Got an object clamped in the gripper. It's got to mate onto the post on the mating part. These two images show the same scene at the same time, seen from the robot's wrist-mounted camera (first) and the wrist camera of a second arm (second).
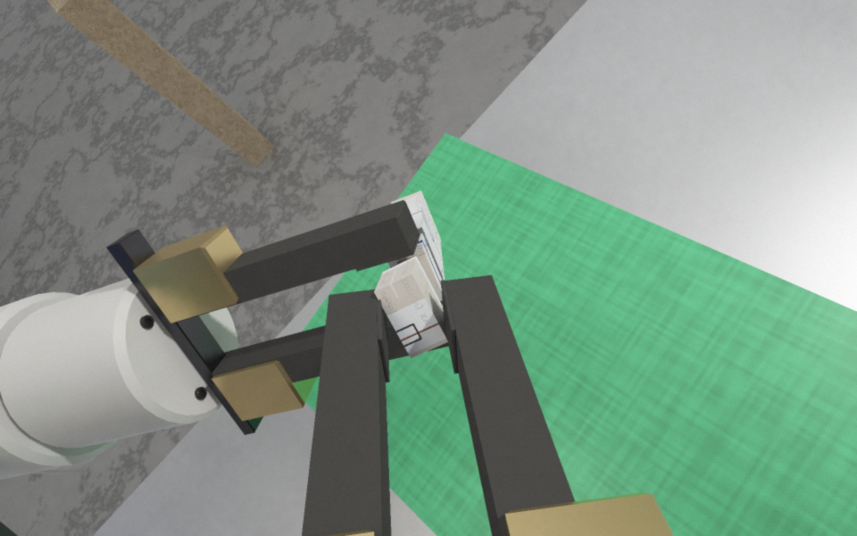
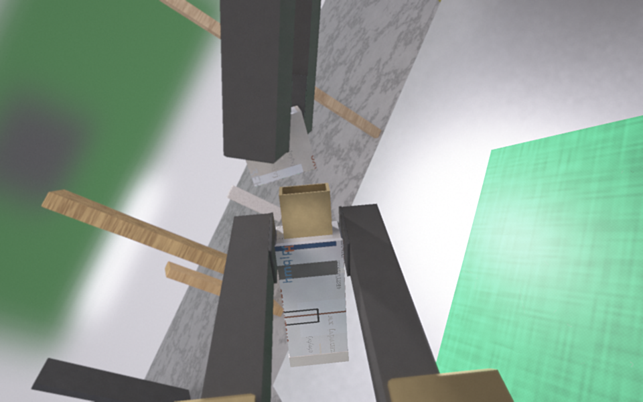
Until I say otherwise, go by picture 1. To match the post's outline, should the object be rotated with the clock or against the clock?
with

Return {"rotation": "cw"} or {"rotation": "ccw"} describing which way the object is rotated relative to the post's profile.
{"rotation": "ccw"}

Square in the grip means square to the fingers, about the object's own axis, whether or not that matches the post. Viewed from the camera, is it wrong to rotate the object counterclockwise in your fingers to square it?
Yes

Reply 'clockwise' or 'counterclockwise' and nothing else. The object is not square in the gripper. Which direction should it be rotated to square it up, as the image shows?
clockwise

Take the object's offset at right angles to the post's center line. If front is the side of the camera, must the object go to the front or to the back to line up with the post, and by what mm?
To the back, 6.0 mm.

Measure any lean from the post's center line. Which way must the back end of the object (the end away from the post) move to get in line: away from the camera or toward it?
Away from the camera

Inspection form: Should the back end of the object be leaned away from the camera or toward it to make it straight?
The back end should be leaned 10° away from the camera.

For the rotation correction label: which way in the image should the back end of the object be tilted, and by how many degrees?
Right, 3°
